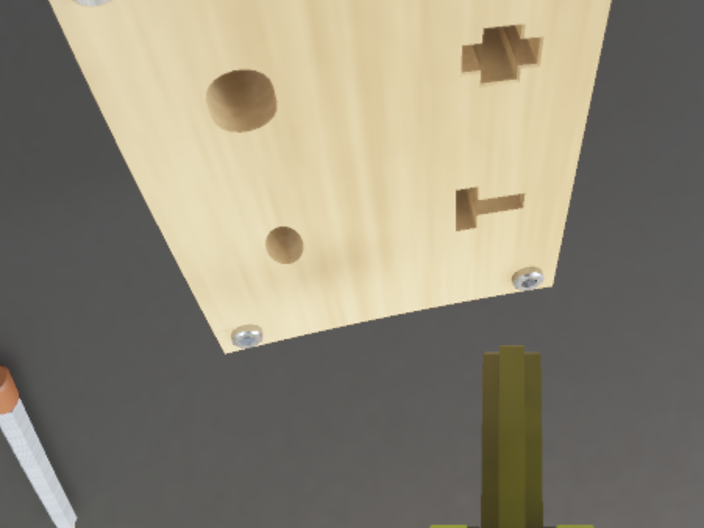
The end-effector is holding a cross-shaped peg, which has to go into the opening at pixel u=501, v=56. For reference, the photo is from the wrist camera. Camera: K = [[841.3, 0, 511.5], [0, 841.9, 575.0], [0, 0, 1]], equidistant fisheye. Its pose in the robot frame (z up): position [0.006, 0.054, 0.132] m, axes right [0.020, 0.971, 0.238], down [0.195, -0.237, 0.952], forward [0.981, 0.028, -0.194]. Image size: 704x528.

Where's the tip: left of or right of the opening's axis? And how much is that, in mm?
11.0 mm left
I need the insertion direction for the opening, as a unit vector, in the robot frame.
[0.00, 0.00, -1.00]
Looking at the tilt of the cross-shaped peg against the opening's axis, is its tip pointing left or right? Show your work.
Tip at x=511, y=356
20 mm back along its center line: x=511, y=477
If it were straight, that would be at x=543, y=474
The difference has a component of 31.6 px left
At about 6.72 px/mm, that's 31.6 / 6.72 = 4.7 mm
Its tail end leans asin(4.7 / 20) = 14° that way, so its tip points right
Answer: right
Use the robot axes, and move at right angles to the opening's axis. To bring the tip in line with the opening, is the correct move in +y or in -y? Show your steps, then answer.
Move right ≈ 11.0 mm, along [-0.14, 0.99, 0.00]
Move away from the camera ≈ -40.2 mm, along [0.99, 0.14, 0.00]
y: 11.0 × 0.99 + -40.2 × 0.14 = 5.3 mm
Answer: +y
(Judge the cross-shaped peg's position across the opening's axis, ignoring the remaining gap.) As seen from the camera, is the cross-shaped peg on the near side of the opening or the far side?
far
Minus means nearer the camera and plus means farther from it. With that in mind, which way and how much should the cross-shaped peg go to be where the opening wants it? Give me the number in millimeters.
-40.2 mm
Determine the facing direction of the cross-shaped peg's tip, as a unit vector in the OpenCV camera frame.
[0.00, -0.98, 0.20]
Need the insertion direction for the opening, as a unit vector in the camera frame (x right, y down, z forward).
[-0.24, -0.95, 0.19]
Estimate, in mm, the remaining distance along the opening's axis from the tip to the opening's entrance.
23.3 mm
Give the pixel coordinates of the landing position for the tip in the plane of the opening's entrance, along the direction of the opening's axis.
x=478, y=238
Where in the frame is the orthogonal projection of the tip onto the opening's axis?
x=549, y=189
